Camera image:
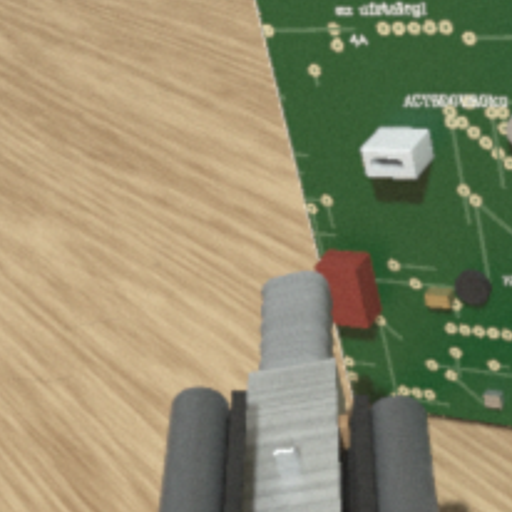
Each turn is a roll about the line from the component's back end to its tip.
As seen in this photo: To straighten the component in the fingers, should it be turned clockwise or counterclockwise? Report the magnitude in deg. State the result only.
15 degrees clockwise
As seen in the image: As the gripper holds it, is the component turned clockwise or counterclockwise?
Counterclockwise
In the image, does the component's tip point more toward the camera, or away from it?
Away
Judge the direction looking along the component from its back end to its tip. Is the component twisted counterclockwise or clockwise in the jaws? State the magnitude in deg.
15 degrees counterclockwise
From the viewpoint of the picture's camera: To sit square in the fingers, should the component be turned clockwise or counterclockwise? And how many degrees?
15 degrees clockwise
